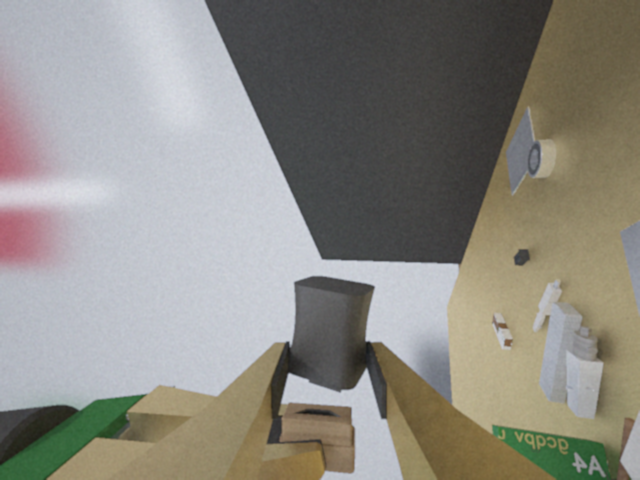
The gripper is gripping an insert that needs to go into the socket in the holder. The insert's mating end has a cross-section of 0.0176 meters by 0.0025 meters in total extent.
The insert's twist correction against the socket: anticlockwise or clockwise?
The twist correction is anticlockwise.
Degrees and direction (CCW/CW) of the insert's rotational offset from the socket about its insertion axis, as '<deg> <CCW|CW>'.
15 CW
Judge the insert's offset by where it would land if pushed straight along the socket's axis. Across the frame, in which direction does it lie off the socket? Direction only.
right
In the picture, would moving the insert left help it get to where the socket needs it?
Yes
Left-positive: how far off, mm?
-3.8 mm
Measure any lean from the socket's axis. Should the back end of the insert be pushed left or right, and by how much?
Left, 7°
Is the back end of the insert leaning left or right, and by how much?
Right, 7°
